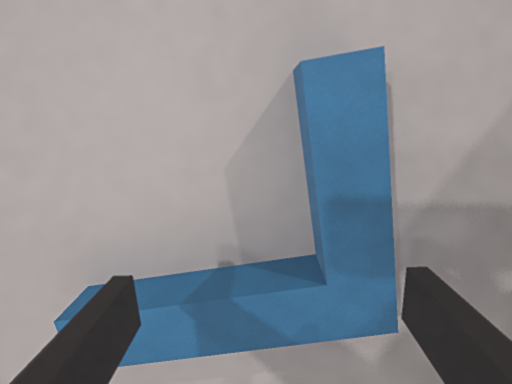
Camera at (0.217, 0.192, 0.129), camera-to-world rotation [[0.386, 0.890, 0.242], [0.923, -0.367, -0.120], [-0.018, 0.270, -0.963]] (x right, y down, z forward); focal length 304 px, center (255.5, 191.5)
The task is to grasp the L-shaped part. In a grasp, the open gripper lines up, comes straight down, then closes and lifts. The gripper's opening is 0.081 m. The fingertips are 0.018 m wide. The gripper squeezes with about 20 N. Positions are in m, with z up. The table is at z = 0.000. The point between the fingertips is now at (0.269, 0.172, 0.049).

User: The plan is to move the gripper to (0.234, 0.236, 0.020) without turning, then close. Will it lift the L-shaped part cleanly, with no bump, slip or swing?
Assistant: Yes.

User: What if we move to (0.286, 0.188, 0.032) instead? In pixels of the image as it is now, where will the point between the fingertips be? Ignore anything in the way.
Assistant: (323, 291)

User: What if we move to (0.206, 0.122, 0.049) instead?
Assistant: (11, 171)
